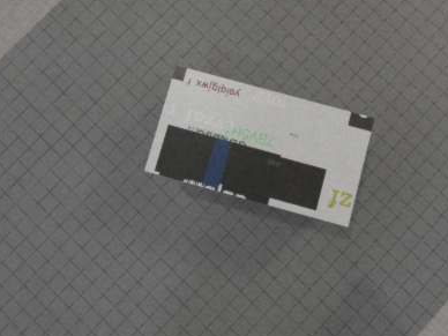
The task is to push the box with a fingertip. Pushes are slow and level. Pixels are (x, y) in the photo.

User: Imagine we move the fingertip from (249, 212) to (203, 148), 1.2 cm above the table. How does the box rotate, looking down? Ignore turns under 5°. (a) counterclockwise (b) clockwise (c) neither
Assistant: b

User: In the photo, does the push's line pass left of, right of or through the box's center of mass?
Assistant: Left of it

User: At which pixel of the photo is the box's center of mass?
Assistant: (261, 145)

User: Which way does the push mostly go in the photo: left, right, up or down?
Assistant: up
